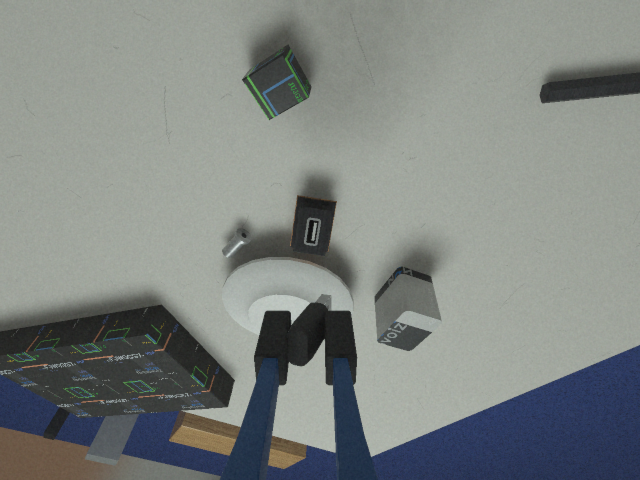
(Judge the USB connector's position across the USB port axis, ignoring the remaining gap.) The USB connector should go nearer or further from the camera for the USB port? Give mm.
Nearer, 23.0 mm.
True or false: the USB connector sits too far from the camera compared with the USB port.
True
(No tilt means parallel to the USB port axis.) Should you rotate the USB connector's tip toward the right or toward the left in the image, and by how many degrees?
Toward the left, 18°
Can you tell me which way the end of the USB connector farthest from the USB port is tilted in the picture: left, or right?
Left
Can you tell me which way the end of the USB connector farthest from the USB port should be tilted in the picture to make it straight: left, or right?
Right
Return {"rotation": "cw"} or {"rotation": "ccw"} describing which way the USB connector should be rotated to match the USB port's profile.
{"rotation": "cw"}
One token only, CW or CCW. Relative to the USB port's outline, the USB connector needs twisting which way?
CW
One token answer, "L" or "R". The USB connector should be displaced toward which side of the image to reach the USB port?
L
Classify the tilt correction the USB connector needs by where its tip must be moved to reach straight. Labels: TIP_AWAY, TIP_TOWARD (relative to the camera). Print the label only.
TIP_TOWARD
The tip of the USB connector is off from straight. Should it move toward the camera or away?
toward
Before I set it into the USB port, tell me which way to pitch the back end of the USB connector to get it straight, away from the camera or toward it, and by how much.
Away from the camera by 4°
